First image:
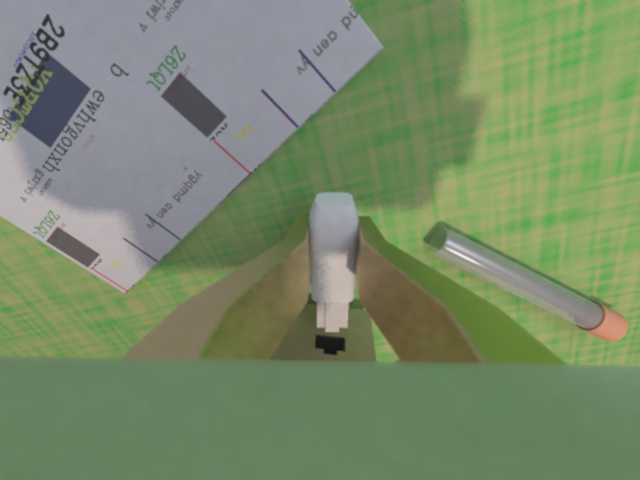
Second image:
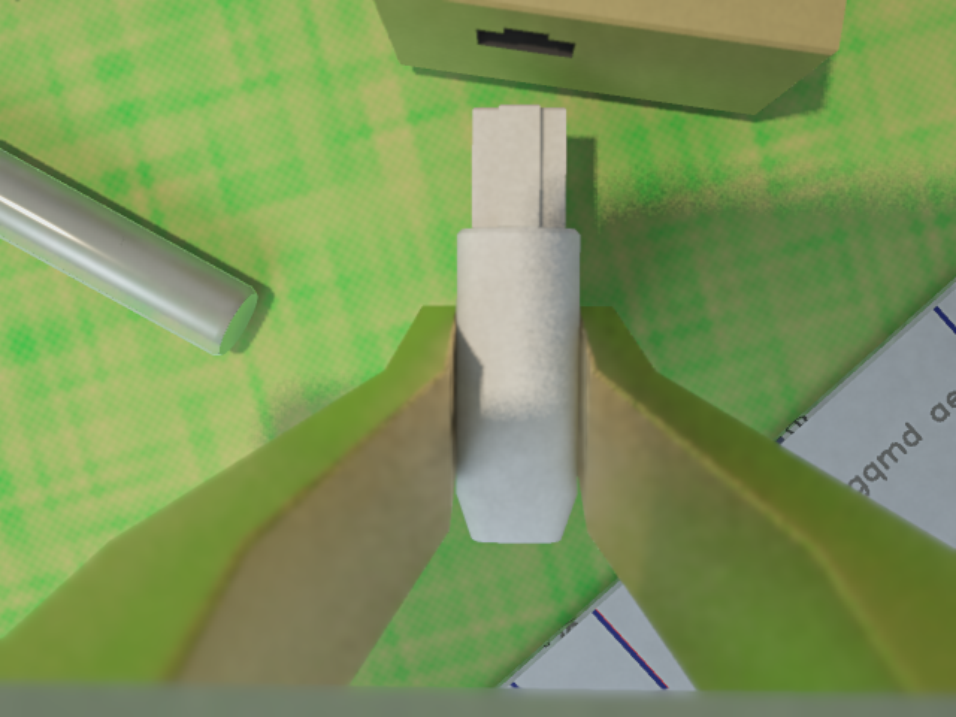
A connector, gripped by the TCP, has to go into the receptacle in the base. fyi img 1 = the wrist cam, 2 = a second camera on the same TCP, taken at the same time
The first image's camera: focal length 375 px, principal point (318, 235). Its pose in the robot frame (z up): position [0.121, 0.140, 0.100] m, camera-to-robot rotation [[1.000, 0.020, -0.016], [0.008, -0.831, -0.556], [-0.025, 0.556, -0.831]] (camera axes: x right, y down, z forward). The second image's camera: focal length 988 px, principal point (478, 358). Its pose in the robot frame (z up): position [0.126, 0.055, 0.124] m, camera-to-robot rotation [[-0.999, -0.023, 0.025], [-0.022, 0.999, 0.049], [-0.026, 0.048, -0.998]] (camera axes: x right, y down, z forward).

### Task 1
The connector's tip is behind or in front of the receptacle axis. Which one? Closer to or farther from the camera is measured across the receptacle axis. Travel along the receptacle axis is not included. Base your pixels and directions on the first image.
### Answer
Behind

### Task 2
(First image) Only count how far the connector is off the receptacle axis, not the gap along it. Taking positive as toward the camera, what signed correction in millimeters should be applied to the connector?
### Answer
+4.0 mm

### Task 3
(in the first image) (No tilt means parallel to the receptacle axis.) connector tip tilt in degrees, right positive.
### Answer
8
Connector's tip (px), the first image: (332, 321)
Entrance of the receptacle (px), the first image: (330, 342)
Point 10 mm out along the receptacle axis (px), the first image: (334, 325)
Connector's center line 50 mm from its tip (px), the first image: (333, 210)
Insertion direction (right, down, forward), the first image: [-0.13, 0.82, 0.55]
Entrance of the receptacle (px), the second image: (525, 43)
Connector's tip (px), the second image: (518, 112)
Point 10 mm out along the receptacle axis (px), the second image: (513, 125)
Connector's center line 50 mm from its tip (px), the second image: (516, 502)
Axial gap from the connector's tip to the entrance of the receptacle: 7.5 mm
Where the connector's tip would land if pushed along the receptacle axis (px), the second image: (527, 53)
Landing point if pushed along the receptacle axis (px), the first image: (329, 334)

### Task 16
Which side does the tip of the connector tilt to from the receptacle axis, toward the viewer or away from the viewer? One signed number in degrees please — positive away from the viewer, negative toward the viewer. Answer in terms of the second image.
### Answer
0
